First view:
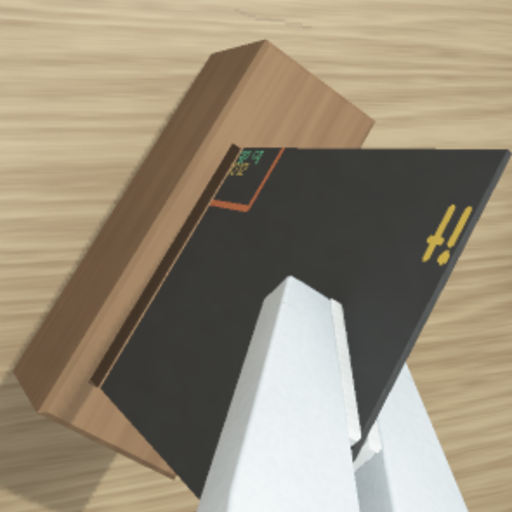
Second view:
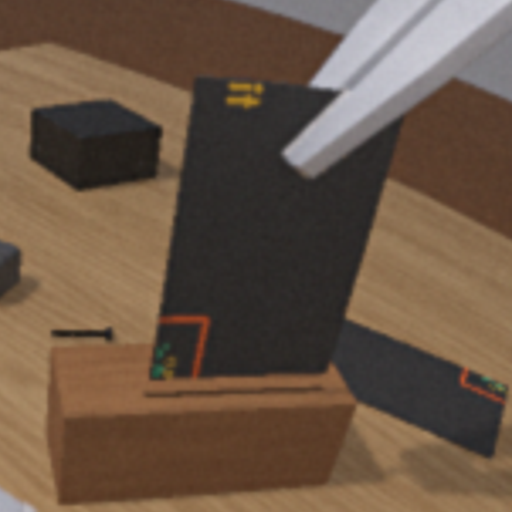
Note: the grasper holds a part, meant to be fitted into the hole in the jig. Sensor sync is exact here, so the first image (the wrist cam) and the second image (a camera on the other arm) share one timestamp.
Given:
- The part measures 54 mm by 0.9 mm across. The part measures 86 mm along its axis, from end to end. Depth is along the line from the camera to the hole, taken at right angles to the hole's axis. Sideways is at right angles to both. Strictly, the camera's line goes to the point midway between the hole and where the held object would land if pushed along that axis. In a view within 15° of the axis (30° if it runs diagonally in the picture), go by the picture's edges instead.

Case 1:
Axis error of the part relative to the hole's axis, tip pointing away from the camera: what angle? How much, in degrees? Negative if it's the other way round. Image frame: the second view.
0.3
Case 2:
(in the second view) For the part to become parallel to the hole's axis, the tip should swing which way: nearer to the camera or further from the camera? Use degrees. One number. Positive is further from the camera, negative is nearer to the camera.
-0.3
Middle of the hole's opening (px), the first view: (167, 261)
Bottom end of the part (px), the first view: (175, 264)
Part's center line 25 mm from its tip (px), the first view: (218, 282)
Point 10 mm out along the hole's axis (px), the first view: (182, 267)
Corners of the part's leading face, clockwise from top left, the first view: (239, 153), (243, 155), (107, 383), (103, 381)
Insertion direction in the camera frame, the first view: [-0.44, 0.00, 0.90]
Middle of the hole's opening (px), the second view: (237, 391)
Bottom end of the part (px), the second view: (241, 376)
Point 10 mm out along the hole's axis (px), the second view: (244, 364)
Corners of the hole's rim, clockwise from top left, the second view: (143, 392), (322, 386), (324, 391), (145, 398)
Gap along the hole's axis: 5.5 mm
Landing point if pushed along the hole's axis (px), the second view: (237, 391)
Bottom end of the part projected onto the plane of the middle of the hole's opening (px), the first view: (167, 261)
